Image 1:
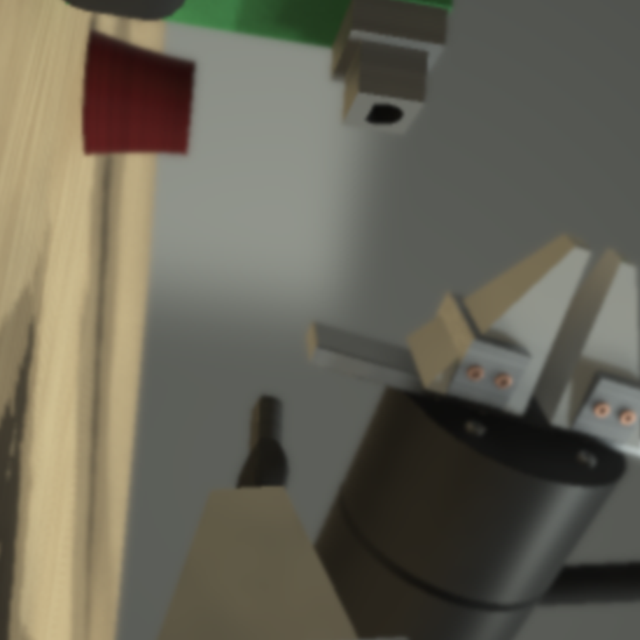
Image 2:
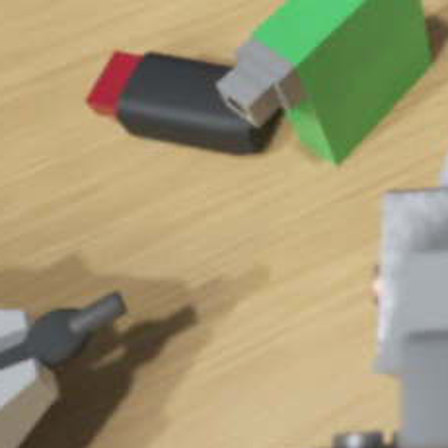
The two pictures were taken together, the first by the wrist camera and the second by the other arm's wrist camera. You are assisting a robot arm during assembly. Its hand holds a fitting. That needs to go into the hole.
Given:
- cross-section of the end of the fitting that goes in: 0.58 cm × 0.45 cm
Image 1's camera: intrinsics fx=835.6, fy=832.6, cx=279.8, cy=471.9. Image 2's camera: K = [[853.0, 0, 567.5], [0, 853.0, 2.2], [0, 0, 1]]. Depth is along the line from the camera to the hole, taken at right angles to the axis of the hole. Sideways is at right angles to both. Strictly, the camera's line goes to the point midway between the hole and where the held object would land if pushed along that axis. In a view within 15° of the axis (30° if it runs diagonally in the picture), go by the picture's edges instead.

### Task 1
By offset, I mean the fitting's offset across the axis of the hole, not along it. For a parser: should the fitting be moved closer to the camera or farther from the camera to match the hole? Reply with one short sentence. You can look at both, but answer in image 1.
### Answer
It should be moved closer to the camera.

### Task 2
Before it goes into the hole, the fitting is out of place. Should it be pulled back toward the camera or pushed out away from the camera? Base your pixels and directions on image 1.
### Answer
Pulled back

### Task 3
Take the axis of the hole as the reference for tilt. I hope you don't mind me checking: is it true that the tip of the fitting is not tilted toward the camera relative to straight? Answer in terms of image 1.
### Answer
Yes

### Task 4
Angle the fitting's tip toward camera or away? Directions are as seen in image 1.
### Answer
toward

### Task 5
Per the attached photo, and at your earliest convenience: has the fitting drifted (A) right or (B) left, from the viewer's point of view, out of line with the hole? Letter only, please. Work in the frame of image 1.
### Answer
B

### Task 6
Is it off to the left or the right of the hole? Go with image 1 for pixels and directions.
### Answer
left

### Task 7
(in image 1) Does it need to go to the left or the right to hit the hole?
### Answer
right
